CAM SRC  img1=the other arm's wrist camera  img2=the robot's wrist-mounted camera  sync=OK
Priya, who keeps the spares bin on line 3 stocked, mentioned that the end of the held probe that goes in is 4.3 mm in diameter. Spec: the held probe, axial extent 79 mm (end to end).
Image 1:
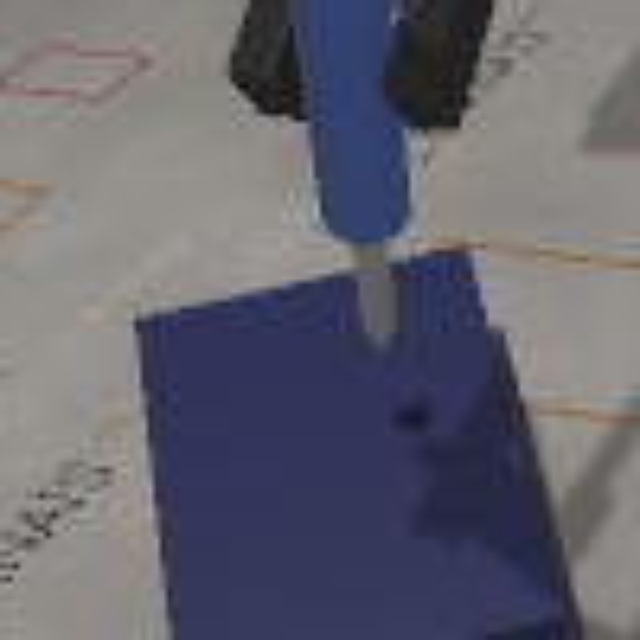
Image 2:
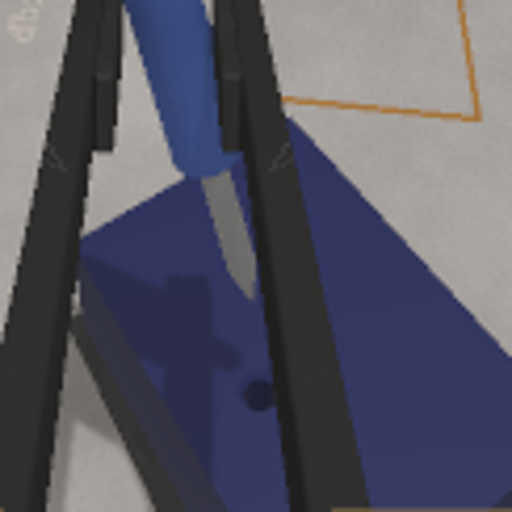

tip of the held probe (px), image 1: (382,350)
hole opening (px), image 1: (412,415)
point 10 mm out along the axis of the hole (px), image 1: (399,366)
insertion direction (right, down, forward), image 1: [0.04, 0.65, 0.76]
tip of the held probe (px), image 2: (251,298)
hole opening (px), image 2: (259,390)
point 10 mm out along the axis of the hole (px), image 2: (255,346)
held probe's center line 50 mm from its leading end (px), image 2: (172,29)
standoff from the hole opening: 16.4 mm
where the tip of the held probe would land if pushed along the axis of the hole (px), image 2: (257,371)
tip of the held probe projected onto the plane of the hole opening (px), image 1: (404,431)

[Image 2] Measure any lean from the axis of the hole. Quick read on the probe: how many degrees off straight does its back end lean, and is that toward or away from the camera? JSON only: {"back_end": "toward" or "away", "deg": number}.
{"back_end": "away", "deg": 5}

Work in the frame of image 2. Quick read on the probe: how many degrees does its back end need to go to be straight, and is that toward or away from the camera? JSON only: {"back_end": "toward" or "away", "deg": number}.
{"back_end": "toward", "deg": 5}

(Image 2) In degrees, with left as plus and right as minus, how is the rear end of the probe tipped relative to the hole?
+9°

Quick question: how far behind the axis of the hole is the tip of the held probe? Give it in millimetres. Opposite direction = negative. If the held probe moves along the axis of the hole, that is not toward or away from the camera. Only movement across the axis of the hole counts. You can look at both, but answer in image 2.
3.0

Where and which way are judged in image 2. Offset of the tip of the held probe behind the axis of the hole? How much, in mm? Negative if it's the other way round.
3.0

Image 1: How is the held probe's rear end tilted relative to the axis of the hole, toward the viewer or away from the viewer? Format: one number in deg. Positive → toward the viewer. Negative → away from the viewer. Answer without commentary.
9

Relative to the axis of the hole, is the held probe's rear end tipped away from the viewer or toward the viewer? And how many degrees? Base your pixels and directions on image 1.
toward, 9°

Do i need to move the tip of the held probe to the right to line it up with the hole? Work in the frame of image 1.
yes
